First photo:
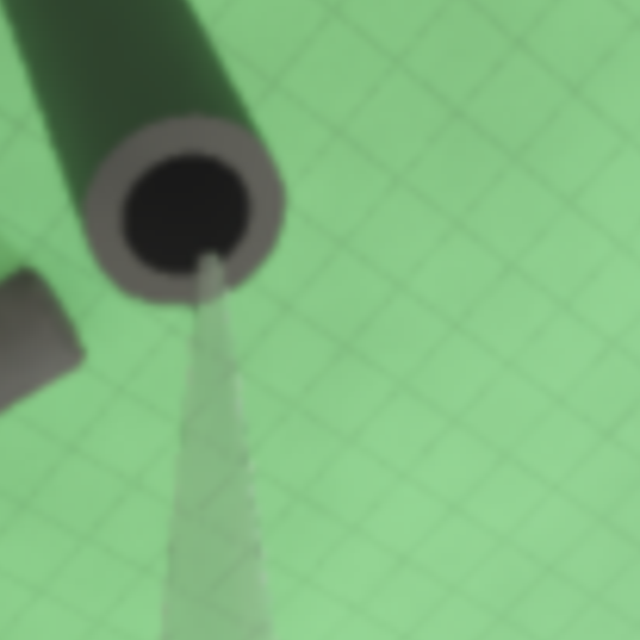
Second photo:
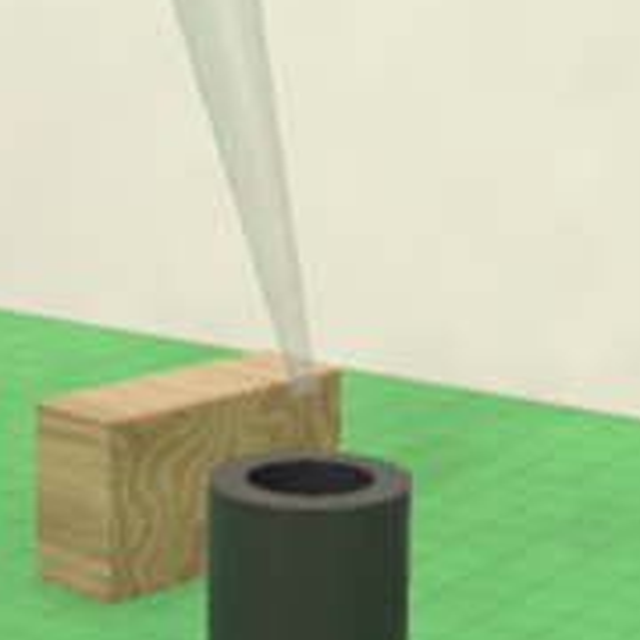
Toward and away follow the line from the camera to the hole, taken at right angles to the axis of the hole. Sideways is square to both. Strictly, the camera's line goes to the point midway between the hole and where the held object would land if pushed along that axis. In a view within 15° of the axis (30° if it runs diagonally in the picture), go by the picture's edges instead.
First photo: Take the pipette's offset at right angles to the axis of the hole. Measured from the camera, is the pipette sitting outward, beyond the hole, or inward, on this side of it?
Outward
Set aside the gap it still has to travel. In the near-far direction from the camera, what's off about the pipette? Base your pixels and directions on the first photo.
It's too far from the camera.
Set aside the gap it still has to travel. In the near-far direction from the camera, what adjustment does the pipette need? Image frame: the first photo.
Move it nearer the camera.
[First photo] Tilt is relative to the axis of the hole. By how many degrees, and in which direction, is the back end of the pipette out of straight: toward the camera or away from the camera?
7°, away from the camera
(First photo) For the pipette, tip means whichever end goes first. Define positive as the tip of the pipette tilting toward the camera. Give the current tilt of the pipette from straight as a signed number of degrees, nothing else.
7
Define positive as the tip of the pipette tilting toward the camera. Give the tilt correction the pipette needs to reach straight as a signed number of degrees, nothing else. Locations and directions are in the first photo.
-7
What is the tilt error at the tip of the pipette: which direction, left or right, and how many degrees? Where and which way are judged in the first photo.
Right, 15°
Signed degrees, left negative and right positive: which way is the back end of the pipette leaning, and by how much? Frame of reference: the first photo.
-15°
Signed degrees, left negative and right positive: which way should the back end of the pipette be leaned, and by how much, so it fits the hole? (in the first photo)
+15°
